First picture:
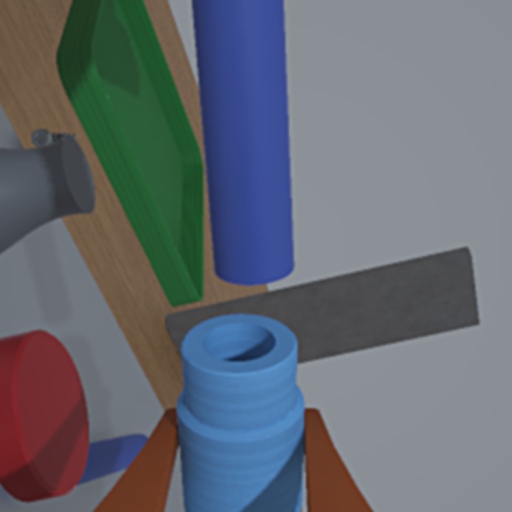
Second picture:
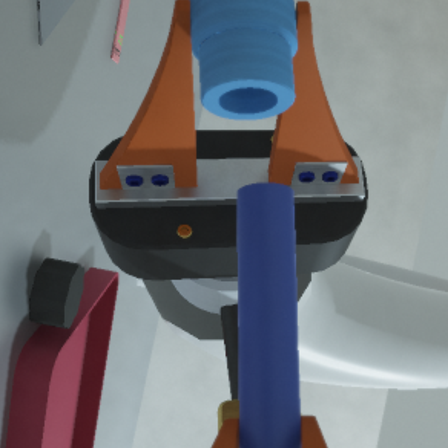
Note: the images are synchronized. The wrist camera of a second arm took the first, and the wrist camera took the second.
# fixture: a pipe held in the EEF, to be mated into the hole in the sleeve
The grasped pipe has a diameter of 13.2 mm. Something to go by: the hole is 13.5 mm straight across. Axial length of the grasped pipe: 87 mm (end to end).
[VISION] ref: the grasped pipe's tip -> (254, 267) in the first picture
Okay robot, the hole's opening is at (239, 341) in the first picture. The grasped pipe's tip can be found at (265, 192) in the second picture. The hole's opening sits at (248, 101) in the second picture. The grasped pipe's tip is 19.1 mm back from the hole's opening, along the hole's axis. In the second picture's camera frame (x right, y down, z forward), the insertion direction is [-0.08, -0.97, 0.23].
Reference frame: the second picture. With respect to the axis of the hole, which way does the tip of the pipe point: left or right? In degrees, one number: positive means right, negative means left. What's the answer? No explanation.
2

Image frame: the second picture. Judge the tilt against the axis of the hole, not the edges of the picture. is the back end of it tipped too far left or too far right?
left
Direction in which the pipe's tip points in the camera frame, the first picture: [0.04, 0.92, 0.40]
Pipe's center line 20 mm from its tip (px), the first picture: (247, 149)

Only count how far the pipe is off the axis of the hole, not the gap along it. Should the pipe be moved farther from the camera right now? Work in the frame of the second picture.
No

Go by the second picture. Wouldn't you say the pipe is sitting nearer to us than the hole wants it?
No

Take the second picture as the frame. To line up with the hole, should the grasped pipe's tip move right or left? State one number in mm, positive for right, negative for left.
-3
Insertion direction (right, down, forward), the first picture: [0.00, 0.91, 0.42]
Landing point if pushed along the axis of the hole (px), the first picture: (256, 366)
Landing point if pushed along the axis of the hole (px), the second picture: (260, 116)
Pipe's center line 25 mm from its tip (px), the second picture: (267, 298)
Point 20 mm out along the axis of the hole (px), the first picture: (236, 242)
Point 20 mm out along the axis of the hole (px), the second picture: (253, 184)
